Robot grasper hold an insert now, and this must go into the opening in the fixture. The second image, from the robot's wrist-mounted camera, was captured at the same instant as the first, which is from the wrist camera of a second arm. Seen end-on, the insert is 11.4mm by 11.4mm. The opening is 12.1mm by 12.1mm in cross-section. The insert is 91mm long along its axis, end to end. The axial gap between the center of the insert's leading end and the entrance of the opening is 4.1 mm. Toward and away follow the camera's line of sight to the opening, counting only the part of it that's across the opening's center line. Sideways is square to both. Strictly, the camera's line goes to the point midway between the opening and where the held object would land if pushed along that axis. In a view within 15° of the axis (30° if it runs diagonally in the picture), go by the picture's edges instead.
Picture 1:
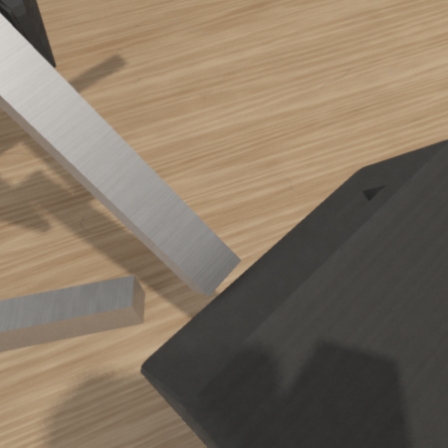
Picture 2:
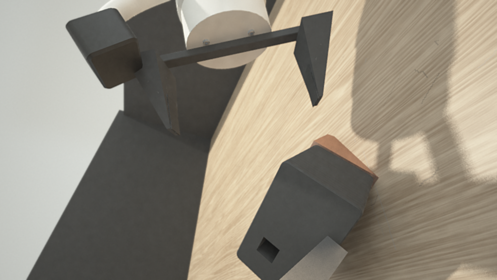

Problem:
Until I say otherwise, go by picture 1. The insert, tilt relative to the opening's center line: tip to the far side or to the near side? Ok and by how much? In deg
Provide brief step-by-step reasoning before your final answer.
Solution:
If it were straight, the insert would be seen about 80° from end-on
It's seen about 71° from end-on
Its back end leans 80 - 71 = 9° to the near side, so its tip points to the far side
Answer: 9° to the far side
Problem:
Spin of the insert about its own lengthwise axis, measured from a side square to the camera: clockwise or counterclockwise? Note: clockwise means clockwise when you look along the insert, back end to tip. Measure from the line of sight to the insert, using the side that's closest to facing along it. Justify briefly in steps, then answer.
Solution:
Across its tip, its midline runs from (201,293) to (232,258)
Square to the camera, that would run from (200,292) to (234,259)
So it's rolled about 11° counterclockwise
Answer: Counterclockwise
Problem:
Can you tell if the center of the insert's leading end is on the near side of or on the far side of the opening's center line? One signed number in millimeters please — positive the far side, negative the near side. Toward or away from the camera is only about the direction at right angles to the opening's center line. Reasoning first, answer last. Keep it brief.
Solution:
Picture 1: tip at (217,275), opening at (357,203)
Picture 2: tip at (331,252), opening at (267,250)
Let g be the gap along the axis, d the offset away from picture 1's camera, and s the offset to the right in picture 1
s ≈ -37.5 mm
In picture 1 it looks 6.6 mm out along the axis: 0.97 g + 0.22 d + 0.03 s = 6.6
In picture 2 it looks 23.4 mm across the axis (right is positive): 0.98 d - 0.18 s = 23.4
Solving: g = 4.1 mm, d = 17.0 mm
Answer: +17.0
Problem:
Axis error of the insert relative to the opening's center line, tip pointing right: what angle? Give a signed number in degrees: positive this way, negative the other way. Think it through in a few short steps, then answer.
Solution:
Tip at (217,275)
50 mm back along its center line: (66,127)
If it were straight, that would be at (85,116)
The difference has a component of 16.3 px left
At about 4.59 px/mm, that's 16.3 / 4.59 = 3.6 mm
Its back end leans asin(3.6 / 50) = 4° that way, so its tip points right
Answer: +4
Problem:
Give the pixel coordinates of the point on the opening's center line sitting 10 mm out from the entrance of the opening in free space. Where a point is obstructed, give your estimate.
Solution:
(332,170)
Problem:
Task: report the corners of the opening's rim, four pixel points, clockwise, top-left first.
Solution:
(329,221), (361,191), (386,184), (352,217)
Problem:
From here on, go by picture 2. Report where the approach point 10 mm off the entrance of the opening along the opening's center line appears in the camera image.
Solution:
(259,259)
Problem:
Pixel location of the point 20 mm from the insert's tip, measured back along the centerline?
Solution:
(317,267)
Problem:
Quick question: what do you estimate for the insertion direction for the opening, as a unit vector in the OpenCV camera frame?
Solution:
[0.54, -0.14, 0.83]
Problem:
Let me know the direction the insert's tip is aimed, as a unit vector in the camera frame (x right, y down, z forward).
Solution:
[0.59, 0.04, 0.80]
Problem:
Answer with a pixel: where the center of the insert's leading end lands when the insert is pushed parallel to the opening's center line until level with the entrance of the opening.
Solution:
(333,247)
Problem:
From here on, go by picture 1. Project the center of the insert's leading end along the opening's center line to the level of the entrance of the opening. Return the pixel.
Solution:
(227,288)
